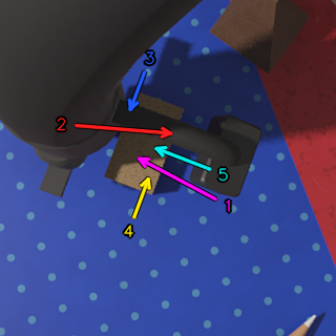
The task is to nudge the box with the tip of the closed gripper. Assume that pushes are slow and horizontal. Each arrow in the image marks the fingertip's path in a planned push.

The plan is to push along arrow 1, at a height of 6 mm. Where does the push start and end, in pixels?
From [215, 199] to [139, 158]

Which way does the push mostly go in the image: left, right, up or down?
left

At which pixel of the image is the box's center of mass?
[144, 143]

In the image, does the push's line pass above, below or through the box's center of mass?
Below it

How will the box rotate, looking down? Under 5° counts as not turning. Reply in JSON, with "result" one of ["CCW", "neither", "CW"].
{"result": "CW"}
